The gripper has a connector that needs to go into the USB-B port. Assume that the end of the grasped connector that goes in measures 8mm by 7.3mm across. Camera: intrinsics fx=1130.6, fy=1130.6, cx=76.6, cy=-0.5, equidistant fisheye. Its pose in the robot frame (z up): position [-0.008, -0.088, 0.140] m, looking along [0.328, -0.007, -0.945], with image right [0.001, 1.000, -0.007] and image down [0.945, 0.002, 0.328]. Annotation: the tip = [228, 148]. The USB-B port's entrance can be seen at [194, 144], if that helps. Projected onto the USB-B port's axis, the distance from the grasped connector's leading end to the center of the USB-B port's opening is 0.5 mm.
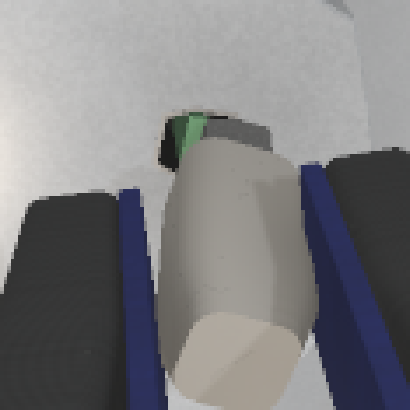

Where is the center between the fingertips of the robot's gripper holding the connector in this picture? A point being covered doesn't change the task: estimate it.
[228, 256]
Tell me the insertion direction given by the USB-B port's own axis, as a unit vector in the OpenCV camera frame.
[0.01, -0.33, 0.94]
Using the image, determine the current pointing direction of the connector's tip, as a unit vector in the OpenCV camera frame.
[0.10, -0.31, 0.95]
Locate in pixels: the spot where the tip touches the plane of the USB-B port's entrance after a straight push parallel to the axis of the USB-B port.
[228, 146]
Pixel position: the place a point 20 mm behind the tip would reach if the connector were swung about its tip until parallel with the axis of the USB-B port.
[251, 237]
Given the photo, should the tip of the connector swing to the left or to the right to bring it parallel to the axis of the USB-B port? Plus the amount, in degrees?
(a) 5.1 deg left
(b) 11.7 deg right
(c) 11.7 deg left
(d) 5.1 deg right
a
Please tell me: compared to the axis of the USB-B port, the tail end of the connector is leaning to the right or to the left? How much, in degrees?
5.1 deg left
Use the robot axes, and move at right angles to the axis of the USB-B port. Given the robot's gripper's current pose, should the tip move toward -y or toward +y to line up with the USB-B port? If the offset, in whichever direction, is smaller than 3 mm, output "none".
-y
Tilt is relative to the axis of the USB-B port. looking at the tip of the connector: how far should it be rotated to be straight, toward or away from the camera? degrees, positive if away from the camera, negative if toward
-2.6°
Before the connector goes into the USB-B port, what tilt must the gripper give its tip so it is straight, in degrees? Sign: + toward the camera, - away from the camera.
+2.6°
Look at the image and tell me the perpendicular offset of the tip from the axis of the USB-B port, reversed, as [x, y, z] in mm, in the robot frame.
[-0.3, -4.0, 0.0]
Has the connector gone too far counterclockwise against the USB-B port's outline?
No
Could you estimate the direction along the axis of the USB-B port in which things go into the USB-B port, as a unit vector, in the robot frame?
[0.00, 0.00, -1.00]
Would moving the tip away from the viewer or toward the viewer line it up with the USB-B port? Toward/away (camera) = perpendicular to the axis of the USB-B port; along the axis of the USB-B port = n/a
toward
